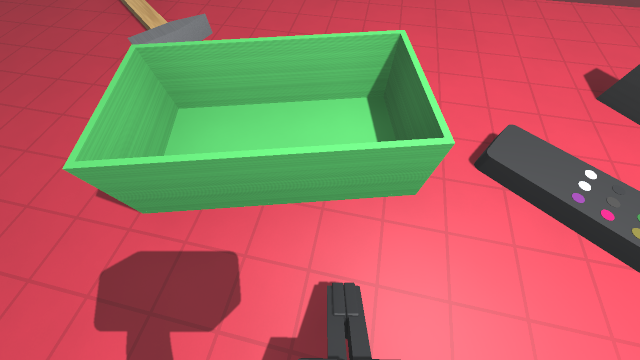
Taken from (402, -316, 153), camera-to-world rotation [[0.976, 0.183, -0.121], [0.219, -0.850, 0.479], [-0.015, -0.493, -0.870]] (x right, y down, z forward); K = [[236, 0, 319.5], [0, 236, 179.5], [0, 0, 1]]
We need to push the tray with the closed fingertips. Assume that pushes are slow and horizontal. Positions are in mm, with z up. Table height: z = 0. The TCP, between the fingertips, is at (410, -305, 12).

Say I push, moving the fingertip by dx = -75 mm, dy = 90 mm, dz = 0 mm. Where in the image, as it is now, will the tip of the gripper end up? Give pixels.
(264, 141)

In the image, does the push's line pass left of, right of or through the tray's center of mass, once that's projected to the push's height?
Left of it

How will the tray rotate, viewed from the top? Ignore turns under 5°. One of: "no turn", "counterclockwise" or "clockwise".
clockwise

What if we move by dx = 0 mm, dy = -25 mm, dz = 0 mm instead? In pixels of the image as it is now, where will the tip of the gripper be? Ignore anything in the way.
(333, 348)

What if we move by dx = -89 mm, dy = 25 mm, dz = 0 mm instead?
(211, 217)
